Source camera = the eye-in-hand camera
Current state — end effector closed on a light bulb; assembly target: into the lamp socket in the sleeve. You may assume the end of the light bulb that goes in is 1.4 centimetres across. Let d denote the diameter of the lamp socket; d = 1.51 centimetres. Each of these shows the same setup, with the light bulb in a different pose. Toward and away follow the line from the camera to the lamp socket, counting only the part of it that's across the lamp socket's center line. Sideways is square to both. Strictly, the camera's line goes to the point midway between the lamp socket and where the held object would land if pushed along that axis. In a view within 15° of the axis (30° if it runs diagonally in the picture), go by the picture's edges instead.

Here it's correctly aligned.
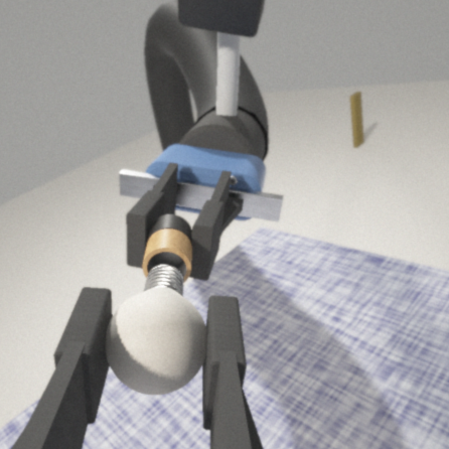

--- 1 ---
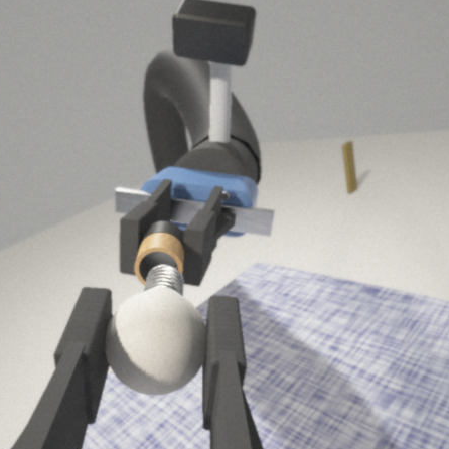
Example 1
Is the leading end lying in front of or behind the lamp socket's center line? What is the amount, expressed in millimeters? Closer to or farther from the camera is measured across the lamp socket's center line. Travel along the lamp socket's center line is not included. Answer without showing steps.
in front, 0.7 mm

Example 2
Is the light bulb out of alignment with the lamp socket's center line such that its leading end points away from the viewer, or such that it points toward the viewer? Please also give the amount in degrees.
toward, 7°

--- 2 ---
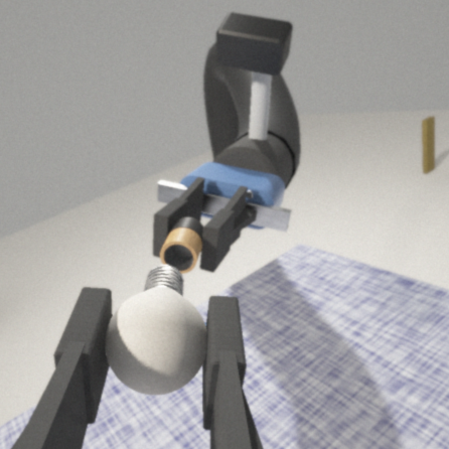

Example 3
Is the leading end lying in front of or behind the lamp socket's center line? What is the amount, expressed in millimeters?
in front, 18.6 mm

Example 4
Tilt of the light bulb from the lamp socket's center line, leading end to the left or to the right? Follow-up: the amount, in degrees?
left, 9°

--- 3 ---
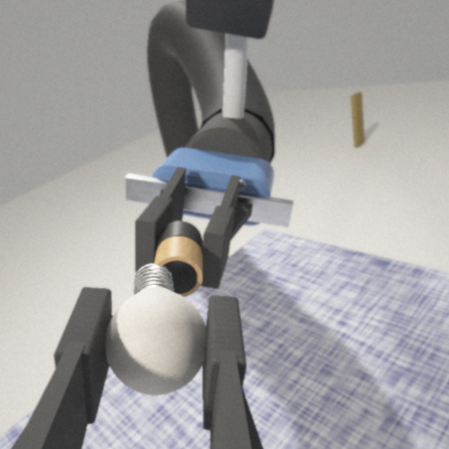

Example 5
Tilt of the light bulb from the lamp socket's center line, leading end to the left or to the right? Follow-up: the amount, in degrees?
left, 8°

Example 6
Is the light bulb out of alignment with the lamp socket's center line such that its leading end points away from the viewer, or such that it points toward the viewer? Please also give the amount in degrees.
0°

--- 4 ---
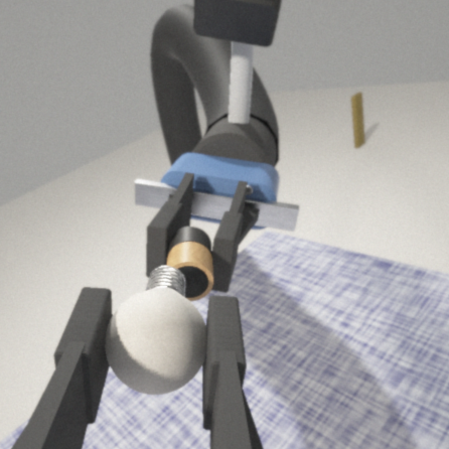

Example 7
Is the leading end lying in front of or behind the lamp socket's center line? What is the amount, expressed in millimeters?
in front, 3.3 mm

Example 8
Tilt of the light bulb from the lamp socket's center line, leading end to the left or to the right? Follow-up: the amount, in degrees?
right, 1°

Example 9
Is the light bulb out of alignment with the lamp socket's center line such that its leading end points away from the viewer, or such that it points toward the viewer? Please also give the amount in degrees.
away, 1°

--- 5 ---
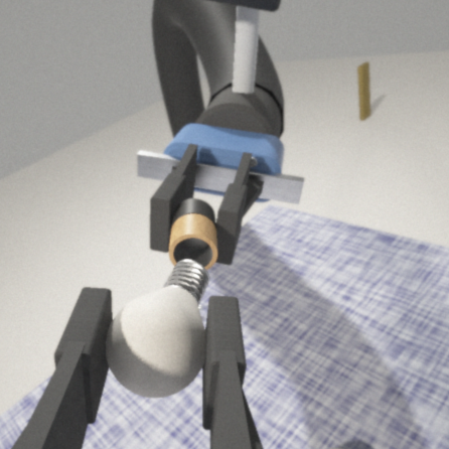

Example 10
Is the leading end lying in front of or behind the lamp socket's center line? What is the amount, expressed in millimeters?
0.0 mm

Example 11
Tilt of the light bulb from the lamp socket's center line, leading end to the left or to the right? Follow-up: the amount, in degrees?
right, 18°

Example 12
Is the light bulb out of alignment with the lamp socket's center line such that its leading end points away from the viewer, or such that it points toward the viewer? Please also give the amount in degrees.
toward, 8°
